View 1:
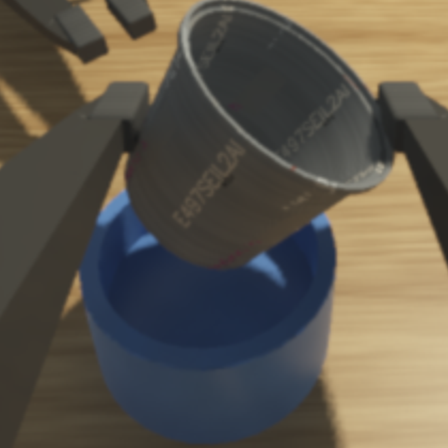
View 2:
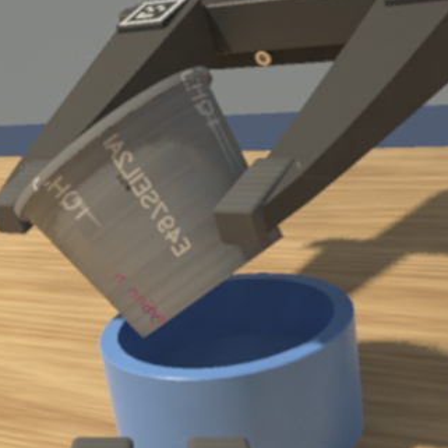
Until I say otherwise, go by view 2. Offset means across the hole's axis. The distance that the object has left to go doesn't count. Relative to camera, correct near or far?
Far
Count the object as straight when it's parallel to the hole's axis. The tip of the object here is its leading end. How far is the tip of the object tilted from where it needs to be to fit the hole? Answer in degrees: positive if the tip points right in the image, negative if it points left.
+26.7°
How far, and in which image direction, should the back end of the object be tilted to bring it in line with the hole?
26.7° to the right
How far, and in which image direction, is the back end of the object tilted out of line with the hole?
26.7° to the left
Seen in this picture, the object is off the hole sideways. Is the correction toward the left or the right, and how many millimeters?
Toward the right, 2 mm
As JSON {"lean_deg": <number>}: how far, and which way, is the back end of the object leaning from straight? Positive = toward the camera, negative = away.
{"lean_deg": -20.5}
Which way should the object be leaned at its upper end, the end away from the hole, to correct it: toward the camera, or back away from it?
Toward the camera
